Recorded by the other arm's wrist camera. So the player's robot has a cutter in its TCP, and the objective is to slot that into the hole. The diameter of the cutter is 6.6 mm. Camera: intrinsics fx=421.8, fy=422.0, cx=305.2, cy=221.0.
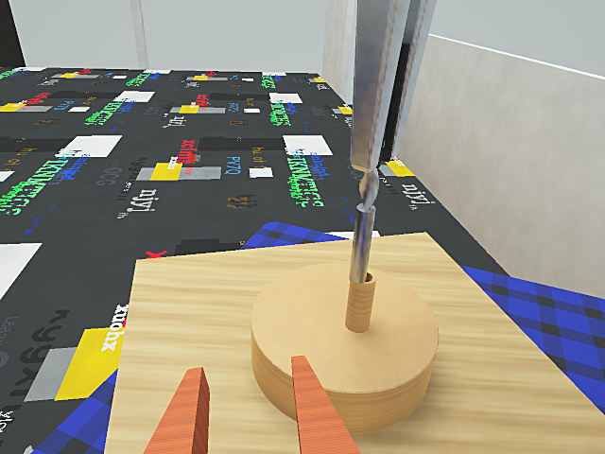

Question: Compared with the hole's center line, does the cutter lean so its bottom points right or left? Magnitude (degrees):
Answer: 0°

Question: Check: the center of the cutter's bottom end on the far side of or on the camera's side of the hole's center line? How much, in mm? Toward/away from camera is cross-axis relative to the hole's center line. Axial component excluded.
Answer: camera's side, 3.2 mm

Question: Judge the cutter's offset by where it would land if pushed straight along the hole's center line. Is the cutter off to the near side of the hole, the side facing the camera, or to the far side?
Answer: near

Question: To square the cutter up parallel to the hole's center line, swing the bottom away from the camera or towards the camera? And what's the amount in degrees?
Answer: towards, 1°

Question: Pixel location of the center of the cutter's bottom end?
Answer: [357, 279]

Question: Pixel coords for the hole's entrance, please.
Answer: [363, 276]

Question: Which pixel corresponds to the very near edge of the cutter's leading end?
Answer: [356, 283]

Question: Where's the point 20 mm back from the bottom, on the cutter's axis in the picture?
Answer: [362, 234]

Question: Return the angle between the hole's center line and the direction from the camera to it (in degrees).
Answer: 55°

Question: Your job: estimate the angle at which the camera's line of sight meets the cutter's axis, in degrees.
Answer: 53°

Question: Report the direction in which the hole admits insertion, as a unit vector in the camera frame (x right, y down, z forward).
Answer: [-0.04, 0.88, 0.48]

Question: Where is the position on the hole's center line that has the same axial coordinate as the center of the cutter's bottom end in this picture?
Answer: [363, 275]

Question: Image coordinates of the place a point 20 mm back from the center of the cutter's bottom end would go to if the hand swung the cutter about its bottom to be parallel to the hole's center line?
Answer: [363, 234]

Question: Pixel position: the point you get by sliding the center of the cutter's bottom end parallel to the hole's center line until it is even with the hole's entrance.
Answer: [357, 280]

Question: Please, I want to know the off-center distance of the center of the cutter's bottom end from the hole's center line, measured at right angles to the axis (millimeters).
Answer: 3.9 mm
